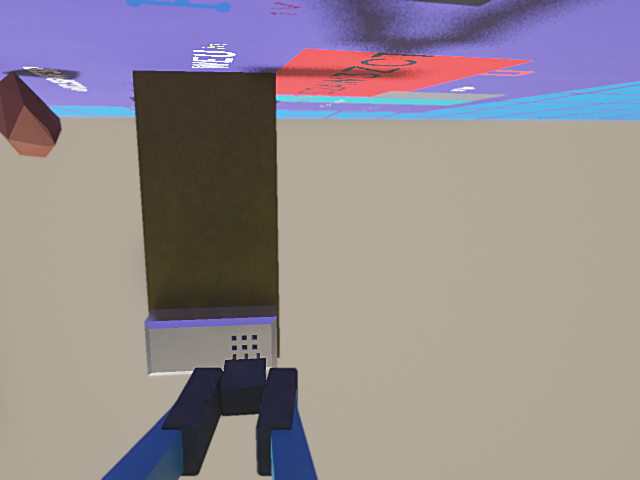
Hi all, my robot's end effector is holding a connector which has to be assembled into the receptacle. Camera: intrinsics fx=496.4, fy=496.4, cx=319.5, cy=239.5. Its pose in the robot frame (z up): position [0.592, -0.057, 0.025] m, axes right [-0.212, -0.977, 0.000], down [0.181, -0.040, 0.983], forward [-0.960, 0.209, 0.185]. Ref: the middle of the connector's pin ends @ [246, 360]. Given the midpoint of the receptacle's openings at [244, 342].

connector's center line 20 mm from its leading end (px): [244, 392]
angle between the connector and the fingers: 6.8 deg
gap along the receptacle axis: 20.0 mm
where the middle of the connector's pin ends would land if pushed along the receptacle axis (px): [248, 336]
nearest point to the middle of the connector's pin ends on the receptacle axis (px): [242, 368]
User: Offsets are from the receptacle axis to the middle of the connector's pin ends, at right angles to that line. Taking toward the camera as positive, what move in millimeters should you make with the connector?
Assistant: -2.5 mm
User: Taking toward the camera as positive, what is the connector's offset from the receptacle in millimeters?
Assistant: 2.5 mm
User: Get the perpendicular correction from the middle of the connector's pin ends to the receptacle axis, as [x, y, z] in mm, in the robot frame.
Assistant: [0.5, 1.3, 2.4]
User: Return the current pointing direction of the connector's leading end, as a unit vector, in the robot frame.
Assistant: [-0.95, 0.33, 0.00]
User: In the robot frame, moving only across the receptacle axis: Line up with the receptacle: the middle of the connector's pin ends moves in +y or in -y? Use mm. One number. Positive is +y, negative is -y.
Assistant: 1.3
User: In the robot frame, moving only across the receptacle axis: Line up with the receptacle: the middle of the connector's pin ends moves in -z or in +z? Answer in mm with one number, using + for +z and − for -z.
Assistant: 2.4
